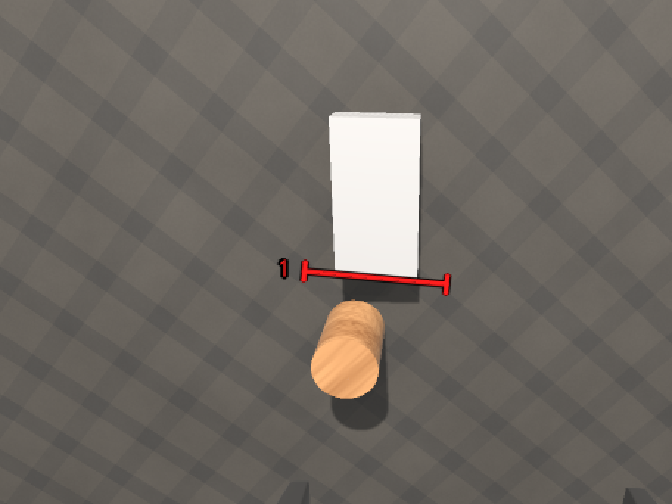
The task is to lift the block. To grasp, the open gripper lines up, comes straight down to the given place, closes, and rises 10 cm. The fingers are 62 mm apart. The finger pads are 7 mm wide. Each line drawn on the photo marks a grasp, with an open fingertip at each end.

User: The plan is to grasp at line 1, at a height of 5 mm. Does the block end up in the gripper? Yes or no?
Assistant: No
